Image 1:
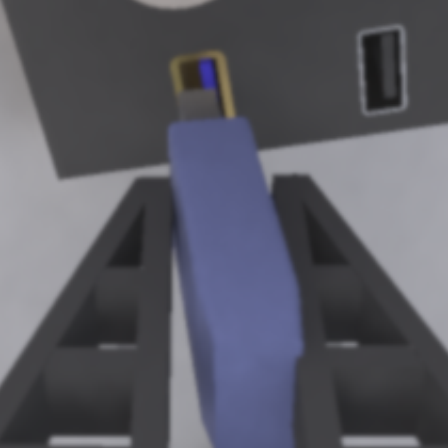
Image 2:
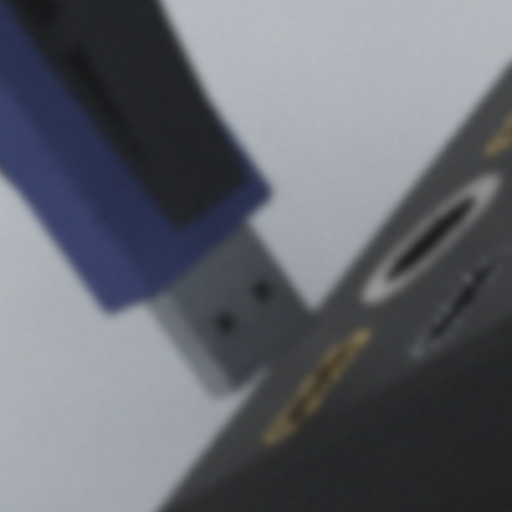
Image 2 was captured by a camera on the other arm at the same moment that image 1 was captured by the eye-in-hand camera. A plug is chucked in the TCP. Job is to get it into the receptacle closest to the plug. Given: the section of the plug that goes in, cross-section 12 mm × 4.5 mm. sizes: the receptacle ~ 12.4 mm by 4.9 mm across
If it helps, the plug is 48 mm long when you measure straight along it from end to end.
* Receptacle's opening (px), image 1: [204, 98]
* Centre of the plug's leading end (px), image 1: [197, 130]
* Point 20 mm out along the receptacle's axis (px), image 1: [210, 203]
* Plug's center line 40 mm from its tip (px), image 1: [244, 342]
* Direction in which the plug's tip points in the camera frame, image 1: [-0.05, -0.59, 0.81]
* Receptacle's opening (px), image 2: [316, 387]
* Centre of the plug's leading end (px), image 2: [266, 361]
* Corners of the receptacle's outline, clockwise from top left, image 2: [333, 354], [363, 336], [298, 421], [269, 438]
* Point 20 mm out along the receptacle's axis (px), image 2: [167, 233]
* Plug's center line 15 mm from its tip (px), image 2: [174, 230]
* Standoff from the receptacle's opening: 4.9 mm
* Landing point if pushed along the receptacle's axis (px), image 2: [303, 399]
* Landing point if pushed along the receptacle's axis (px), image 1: [196, 107]

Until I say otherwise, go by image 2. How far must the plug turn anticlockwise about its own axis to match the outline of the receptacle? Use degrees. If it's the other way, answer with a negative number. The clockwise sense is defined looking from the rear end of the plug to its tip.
8

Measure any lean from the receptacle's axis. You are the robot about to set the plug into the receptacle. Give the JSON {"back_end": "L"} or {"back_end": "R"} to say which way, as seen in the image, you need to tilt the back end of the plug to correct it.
{"back_end": "L"}

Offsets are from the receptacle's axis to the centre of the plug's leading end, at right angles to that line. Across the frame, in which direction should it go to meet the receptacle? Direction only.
right

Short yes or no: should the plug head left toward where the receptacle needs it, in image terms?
No

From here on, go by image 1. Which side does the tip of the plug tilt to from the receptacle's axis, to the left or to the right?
Left

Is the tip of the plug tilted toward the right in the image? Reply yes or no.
no
